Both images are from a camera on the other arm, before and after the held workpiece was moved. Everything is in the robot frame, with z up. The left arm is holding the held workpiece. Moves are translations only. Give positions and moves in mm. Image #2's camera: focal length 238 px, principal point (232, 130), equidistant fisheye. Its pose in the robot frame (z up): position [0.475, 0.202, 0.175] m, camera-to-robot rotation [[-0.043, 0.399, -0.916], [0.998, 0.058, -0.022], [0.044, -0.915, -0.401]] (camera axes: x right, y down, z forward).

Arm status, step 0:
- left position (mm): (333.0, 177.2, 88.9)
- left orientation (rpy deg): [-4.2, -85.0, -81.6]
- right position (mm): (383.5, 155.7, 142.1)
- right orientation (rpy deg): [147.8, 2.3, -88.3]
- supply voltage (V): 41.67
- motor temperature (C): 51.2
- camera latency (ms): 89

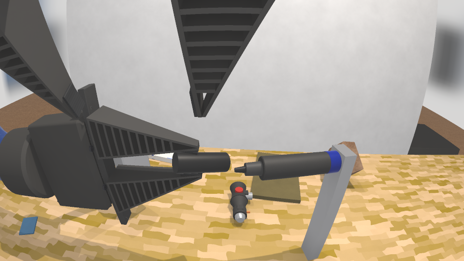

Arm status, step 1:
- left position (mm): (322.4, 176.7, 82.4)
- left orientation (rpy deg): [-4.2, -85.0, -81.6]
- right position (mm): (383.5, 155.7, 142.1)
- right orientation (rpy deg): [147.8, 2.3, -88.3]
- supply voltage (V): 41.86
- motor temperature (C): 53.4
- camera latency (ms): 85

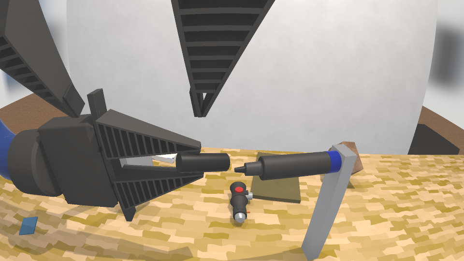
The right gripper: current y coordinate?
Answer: 155.7 mm
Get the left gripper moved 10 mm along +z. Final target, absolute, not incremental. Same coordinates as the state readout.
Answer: (322.4, 176.7, 92.4)
